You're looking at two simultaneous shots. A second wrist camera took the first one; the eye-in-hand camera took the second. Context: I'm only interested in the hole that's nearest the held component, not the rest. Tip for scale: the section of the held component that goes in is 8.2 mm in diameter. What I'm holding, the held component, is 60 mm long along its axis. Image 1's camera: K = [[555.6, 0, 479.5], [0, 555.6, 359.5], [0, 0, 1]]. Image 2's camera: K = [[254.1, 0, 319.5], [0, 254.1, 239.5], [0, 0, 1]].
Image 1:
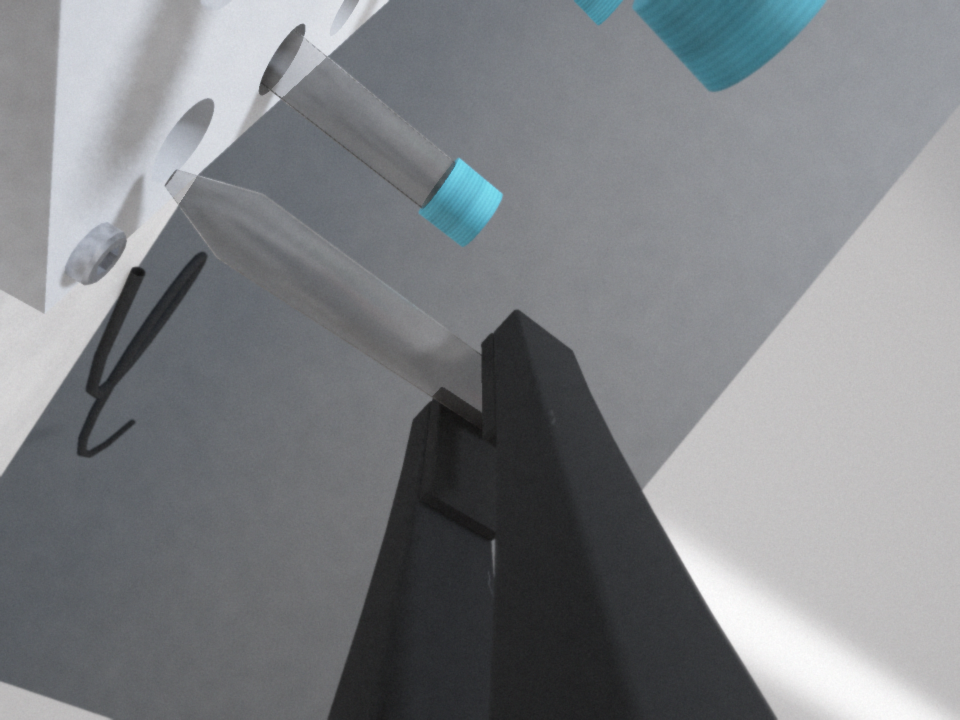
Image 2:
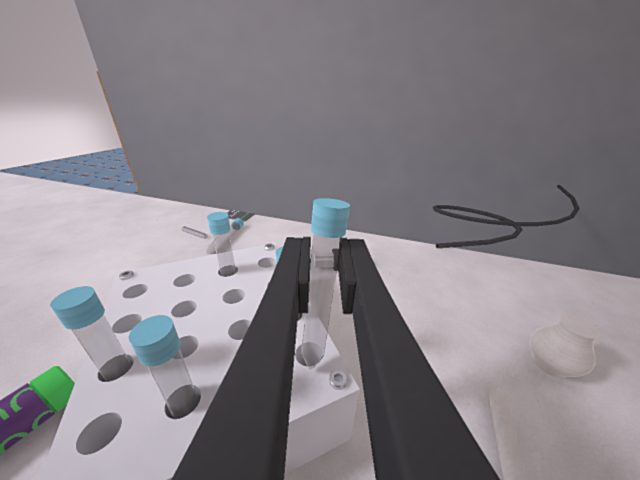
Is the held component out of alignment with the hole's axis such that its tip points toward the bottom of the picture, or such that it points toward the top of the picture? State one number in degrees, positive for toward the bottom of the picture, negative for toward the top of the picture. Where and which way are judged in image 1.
-1
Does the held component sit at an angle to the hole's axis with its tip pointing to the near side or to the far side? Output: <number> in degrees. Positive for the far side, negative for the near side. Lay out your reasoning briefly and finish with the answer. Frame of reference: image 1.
If it were straight, the held component would be seen about 76° from end-on
It's seen about 85° from end-on
Its back end leans 85 - 76 = 9° to the far side, so its tip points to the near side
Answer: -9
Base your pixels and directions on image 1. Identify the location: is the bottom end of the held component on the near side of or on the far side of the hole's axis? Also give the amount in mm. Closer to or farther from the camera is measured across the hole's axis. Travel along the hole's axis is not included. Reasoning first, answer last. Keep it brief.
Image 1: tip at (170, 177), hole at (184, 141)
Image 2: tip at (310, 367), hole at (308, 353)
Let g be the gap along the axis, d the offset away from image 1's camera, and s the offset downward in image 1
s ≈ 3.8 mm
In image 1 it looks 0.8 mm out along the axis: 0.97 g + 0.26 d - 0.01 s = 0.8
In image 2 it looks -4.3 mm out along the axis: 0.58 g + 0.73 d - 0.36 s = -4.3
Solving: g = 2.5 mm, d = -6.0 mm
Answer: 6.0 mm to the near side
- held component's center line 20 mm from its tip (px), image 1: (341, 296)
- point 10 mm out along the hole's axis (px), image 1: (268, 200)
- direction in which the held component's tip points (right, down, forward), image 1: [-0.72, -0.52, -0.46]
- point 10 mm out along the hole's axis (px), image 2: (309, 336)
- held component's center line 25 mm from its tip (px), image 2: (318, 310)
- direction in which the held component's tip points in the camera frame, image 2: [-0.11, 0.92, 0.38]
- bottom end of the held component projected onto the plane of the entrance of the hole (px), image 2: (310, 371)
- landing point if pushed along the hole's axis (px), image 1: (146, 161)
